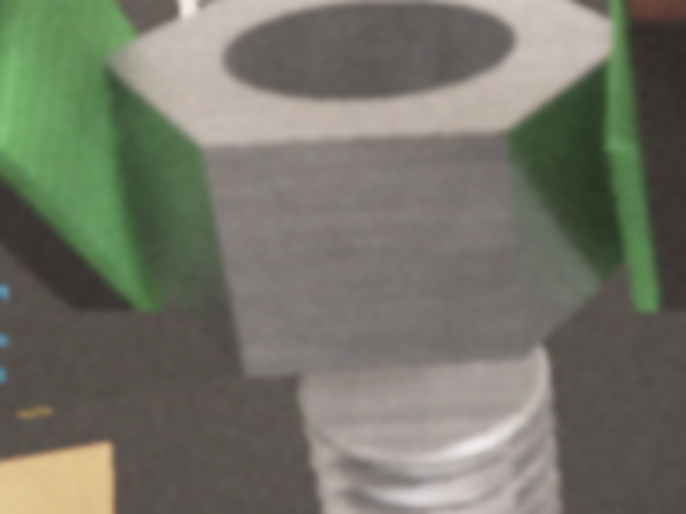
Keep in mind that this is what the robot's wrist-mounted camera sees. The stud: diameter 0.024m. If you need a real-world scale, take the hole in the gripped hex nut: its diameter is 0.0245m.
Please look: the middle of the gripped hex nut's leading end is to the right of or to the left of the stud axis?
left
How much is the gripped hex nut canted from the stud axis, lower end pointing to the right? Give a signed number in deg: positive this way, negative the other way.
-1
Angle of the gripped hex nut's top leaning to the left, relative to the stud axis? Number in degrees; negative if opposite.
-1
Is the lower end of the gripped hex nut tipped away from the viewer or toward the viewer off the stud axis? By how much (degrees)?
toward, 9°
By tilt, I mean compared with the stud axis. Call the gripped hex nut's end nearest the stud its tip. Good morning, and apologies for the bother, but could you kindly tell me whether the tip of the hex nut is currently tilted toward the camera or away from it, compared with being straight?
Toward
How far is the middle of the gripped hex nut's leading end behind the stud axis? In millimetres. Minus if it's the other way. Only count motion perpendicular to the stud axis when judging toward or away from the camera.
3.9
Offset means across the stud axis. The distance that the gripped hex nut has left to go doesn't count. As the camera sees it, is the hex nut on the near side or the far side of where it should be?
the far side
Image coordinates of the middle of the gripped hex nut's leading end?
[398, 261]
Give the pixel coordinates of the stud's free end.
[424, 372]
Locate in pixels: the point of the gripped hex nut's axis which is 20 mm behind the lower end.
[371, 50]
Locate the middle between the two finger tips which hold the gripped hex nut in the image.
[405, 205]
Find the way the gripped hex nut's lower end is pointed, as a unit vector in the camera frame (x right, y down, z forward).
[0.00, 0.84, 0.54]
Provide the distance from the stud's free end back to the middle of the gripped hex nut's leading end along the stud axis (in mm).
10.3 mm
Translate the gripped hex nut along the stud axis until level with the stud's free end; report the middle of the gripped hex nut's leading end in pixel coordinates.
[411, 347]
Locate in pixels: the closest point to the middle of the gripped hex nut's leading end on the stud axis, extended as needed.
[411, 285]
